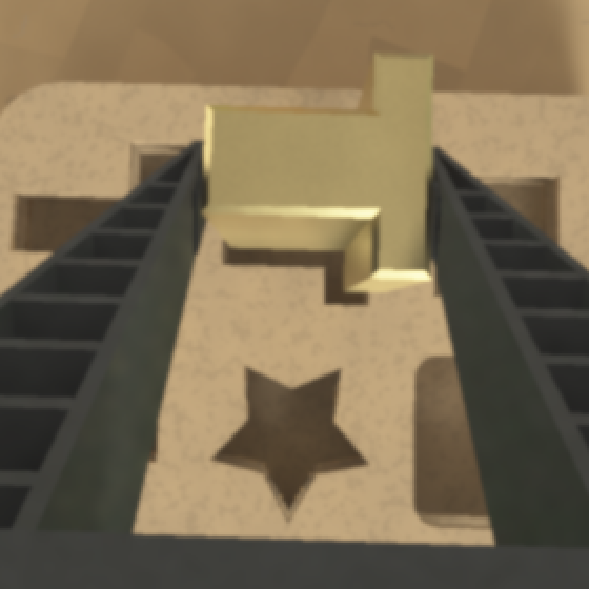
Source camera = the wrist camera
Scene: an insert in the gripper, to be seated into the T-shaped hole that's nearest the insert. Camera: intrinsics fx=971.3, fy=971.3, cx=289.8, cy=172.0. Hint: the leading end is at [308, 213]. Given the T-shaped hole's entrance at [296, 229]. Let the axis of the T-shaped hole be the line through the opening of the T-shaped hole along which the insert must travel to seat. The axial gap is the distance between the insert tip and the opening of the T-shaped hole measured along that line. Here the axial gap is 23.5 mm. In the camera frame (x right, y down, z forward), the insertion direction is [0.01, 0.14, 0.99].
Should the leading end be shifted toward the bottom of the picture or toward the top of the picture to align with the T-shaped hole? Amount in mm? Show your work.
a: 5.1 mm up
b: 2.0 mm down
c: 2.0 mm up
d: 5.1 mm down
Leading end at [308, 213], T-shaped hole at [296, 229]
Gap along the axis ≈ 23.5 mm
Pushed straight in, it lands at [307, 222]
Its miss has a component of 7.2 px toward the top of the picture
Scale that way ≈ 3.67 px/mm
Offset = 7.2 / 3.67 = 2.0 mm
Final answer: b

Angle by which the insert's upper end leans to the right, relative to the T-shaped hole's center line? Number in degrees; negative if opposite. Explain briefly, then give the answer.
Leading end at [308, 213]
50 mm back along its center line: [313, 186]
If it were straight, that would be at [312, 187]
The difference has a component of 1.4 px to the right
At about 5.08 px/mm, that's 1.4 / 5.08 = 0.3 mm
Its upper end leans asin(0.3 / 50) = 0° that way
Final answer: 0

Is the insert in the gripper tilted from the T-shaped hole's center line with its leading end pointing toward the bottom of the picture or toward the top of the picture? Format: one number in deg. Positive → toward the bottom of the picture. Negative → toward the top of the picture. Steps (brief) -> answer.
Leading end at [308, 213]
50 mm back along its center line: [313, 186]
If it were straight, that would be at [312, 187]
The difference has a component of 0.8 px toward the top of the picture
At about 5.03 px/mm, that's 0.8 / 5.03 = 0.2 mm
Its upper end leans asin(0.2 / 50) = 0° that way
Final answer: 0

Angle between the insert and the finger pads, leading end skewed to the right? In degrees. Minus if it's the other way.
-1

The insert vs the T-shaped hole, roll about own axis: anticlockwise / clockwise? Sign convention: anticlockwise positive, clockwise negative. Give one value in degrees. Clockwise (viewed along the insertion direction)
0
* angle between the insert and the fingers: 28°
